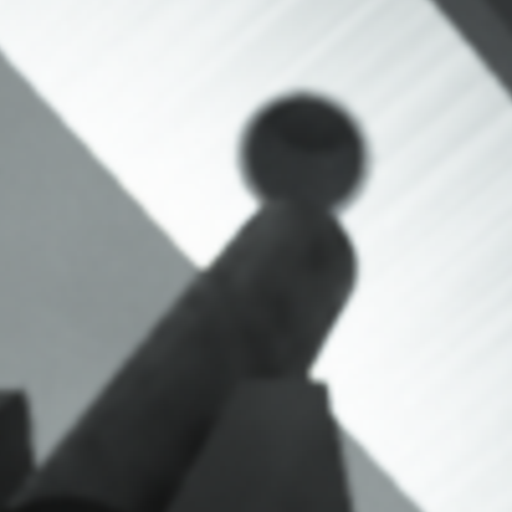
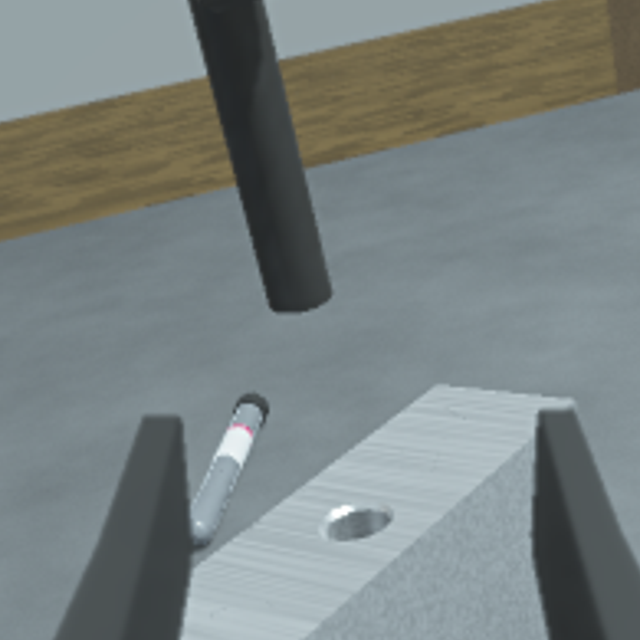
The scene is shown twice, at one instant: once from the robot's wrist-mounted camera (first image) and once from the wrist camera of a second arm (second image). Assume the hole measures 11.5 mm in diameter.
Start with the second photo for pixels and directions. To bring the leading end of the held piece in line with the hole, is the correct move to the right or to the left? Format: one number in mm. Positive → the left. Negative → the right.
-0.5
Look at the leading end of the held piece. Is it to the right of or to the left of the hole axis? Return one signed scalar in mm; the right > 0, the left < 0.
-0.5
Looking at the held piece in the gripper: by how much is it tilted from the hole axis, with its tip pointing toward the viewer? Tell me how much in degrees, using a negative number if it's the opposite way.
-6
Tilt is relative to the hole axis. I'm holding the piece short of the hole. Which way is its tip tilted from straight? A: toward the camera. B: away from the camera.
B
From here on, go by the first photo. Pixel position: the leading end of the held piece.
(293, 265)
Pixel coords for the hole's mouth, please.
(304, 157)
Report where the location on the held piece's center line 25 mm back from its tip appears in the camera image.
(236, 352)
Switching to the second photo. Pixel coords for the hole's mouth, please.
(356, 521)
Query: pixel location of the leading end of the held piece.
(300, 298)
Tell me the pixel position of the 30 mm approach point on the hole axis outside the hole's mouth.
(319, 363)
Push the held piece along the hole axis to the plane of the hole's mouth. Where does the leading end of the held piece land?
(353, 519)
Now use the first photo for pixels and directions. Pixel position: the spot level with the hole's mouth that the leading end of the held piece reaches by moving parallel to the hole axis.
(312, 153)
